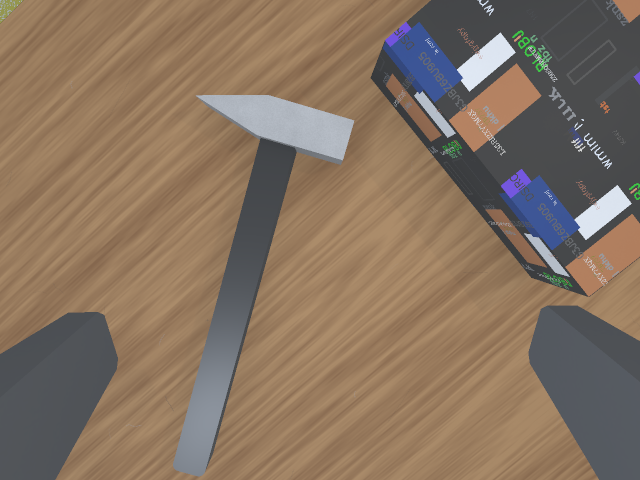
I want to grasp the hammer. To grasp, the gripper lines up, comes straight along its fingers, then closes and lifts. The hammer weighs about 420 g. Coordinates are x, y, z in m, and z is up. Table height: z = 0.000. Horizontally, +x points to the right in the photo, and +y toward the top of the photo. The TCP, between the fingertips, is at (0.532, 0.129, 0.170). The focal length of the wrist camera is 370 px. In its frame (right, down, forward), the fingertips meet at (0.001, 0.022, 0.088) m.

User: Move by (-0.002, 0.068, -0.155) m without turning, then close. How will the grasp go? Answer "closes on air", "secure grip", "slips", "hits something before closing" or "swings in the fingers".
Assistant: secure grip

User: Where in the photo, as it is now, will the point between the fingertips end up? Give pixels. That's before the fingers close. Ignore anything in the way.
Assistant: (317, 146)

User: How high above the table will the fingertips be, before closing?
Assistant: 0.014 m

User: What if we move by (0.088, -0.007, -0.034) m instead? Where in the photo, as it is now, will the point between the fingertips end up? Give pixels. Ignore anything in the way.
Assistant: (589, 320)

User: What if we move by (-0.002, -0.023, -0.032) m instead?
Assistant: (314, 368)

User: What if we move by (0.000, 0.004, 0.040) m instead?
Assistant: (324, 407)

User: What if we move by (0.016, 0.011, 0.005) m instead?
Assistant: (394, 292)
